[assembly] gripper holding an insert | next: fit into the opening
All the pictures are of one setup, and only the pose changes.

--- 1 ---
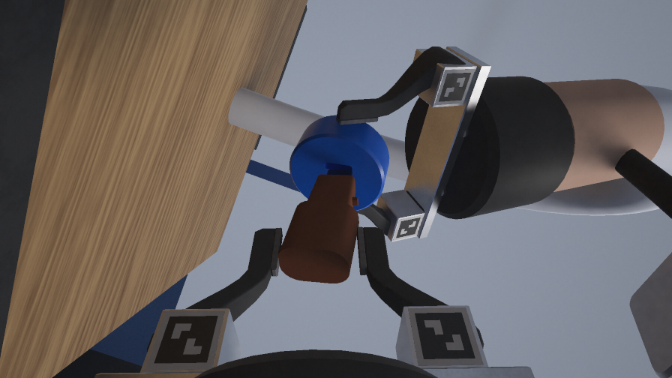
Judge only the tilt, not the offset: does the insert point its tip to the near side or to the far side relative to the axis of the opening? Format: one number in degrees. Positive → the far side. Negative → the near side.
1

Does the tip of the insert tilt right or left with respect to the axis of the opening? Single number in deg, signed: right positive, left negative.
-3

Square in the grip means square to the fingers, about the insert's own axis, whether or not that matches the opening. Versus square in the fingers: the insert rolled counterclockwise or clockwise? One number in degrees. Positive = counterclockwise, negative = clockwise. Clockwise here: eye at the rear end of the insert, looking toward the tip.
6

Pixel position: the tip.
x=340, y=171

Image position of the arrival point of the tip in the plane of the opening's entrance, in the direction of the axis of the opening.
x=341, y=168

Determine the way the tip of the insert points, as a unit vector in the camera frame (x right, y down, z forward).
[0.18, -0.63, 0.75]

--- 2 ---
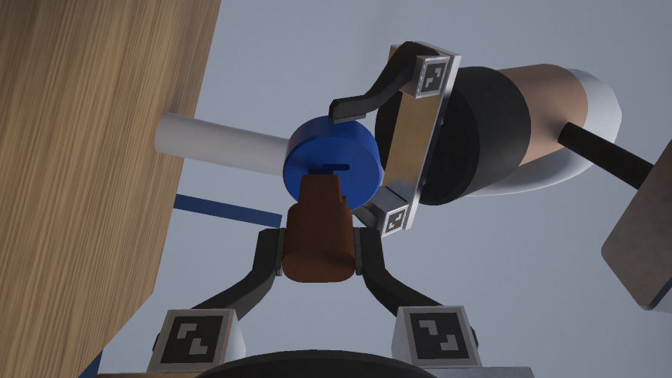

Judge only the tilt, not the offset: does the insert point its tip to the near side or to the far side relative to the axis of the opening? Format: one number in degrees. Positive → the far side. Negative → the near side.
-2

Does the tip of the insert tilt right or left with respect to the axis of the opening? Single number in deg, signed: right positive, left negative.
-1

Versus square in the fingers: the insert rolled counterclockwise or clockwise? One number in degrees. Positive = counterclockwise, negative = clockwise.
0

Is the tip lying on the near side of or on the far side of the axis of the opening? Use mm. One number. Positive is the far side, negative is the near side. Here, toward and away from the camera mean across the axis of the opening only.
2

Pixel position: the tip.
x=320, y=170

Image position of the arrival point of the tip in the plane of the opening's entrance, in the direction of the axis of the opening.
x=320, y=170

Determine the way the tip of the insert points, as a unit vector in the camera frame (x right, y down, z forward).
[-0.02, -0.64, 0.77]

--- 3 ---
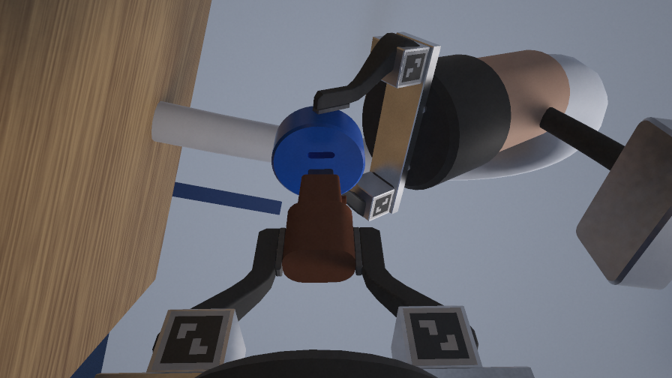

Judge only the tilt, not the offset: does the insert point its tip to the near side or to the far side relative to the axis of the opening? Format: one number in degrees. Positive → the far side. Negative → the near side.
0

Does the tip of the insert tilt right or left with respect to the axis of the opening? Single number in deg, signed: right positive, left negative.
0

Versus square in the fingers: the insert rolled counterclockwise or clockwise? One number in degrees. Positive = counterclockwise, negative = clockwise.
0

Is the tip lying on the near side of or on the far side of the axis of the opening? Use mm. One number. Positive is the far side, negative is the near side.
0

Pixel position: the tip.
x=320, y=170

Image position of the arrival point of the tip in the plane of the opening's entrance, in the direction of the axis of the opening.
x=321, y=155

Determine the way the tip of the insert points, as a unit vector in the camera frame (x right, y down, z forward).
[-0.02, -0.64, 0.77]
